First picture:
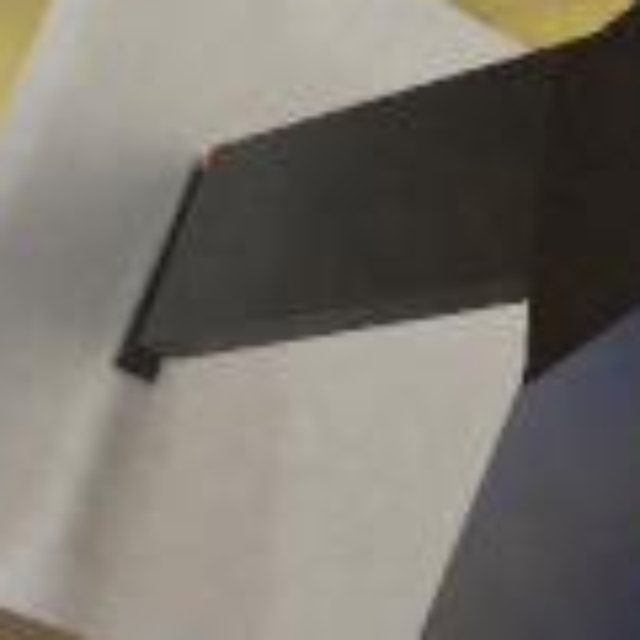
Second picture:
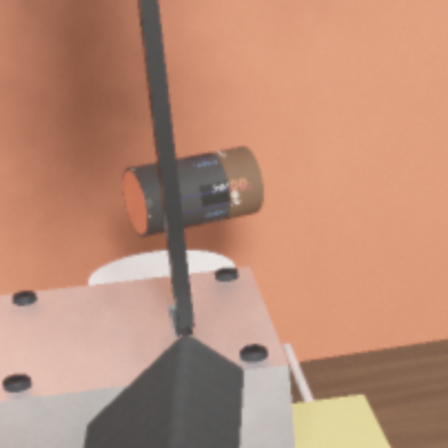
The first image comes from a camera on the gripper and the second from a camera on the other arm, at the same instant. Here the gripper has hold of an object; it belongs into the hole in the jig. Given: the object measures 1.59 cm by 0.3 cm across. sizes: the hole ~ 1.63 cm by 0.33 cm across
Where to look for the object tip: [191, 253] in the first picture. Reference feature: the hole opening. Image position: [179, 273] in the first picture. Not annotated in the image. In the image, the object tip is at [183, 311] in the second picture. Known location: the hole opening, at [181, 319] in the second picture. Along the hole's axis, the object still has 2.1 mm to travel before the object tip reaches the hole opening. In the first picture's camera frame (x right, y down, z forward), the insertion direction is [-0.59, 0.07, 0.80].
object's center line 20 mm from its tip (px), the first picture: [320, 223]
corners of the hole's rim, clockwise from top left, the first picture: [200, 164], [238, 183], [158, 384], [118, 367]
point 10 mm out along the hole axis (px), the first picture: [238, 268]
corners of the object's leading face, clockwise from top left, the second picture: [172, 296], [187, 294], [195, 327], [179, 329]
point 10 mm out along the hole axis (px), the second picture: [175, 270]
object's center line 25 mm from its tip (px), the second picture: [168, 184]
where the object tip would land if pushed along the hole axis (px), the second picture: [184, 321]
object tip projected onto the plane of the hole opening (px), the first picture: [179, 254]

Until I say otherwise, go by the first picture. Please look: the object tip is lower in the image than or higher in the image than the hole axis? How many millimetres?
1.4 mm higher

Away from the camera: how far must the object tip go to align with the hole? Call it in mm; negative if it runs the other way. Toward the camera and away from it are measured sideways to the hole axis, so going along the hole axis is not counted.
-0.2

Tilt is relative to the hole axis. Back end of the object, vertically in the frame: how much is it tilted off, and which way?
3°, up

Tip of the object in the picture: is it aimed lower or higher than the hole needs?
lower

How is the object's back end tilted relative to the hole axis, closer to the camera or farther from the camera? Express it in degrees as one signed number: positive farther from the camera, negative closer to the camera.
1

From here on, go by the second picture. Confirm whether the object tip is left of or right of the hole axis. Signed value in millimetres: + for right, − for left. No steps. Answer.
0.6

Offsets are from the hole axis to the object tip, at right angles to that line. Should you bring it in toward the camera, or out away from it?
Out away from it
